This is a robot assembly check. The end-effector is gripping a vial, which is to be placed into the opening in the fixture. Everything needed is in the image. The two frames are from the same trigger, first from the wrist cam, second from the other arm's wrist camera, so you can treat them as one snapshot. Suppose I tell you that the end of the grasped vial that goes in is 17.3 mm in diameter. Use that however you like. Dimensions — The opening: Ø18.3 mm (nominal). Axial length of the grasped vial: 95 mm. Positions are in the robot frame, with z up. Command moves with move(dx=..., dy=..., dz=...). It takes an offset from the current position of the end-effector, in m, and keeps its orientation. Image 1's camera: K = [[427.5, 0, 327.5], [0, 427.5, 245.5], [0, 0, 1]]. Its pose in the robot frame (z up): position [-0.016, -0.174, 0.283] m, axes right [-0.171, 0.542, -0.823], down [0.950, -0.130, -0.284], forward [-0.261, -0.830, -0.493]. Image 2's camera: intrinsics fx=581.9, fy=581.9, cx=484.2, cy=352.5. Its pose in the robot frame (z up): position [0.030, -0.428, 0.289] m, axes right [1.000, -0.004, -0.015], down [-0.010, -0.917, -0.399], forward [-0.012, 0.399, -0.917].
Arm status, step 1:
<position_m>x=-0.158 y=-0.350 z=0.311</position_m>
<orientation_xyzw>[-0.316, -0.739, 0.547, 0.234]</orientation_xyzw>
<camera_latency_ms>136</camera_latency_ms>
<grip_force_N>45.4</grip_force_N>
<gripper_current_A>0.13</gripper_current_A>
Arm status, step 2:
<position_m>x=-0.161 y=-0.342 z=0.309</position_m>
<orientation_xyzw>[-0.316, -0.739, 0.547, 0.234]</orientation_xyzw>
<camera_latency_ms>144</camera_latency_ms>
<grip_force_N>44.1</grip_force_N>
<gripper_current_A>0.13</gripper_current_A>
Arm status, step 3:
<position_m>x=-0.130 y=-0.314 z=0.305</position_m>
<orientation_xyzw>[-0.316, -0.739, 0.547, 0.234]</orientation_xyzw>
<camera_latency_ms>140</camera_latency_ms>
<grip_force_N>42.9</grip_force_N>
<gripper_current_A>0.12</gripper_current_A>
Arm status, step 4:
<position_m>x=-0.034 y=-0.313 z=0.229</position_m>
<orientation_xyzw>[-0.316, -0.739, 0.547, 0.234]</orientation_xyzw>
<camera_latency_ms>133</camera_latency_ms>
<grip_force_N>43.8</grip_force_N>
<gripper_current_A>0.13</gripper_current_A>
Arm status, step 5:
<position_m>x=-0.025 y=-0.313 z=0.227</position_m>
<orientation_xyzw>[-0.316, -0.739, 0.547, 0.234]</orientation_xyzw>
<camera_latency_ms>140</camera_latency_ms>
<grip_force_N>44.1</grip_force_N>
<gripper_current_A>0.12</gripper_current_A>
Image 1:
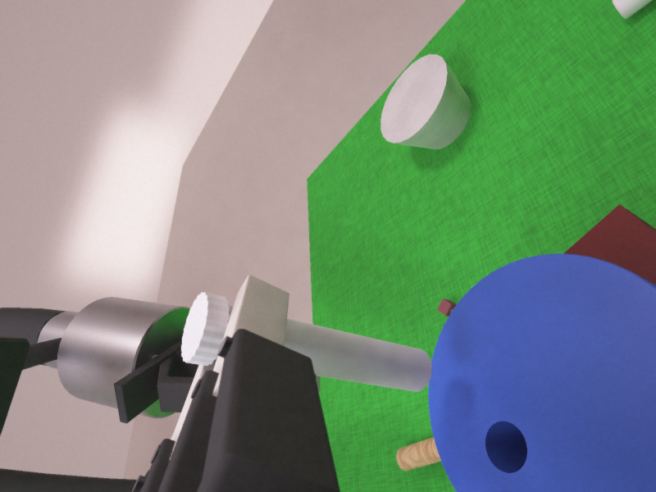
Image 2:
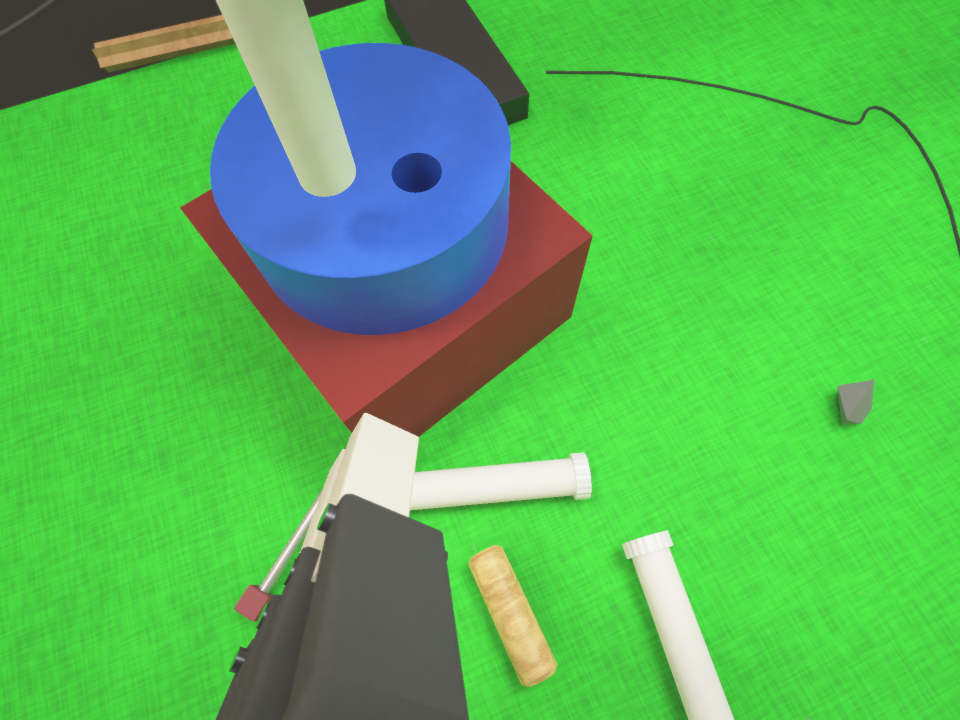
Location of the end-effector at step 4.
x=-0.034 y=-0.313 z=0.229
